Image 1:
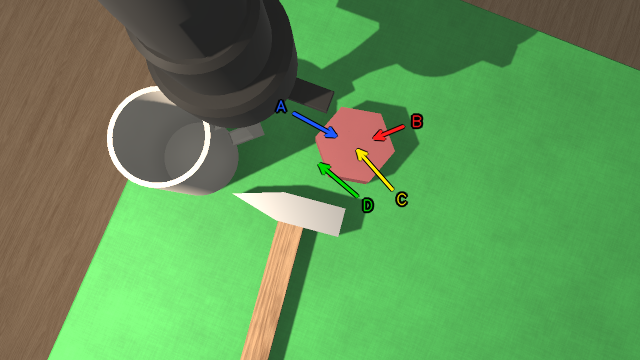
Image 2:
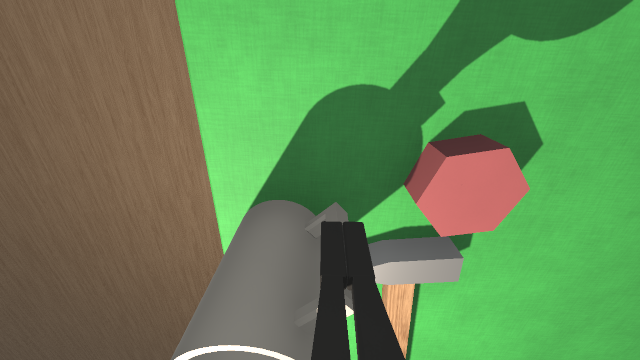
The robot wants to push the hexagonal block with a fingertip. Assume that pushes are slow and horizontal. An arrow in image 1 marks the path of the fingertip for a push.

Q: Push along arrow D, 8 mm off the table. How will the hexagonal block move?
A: It slides, and turns clockwise by about 20° (seen from above).
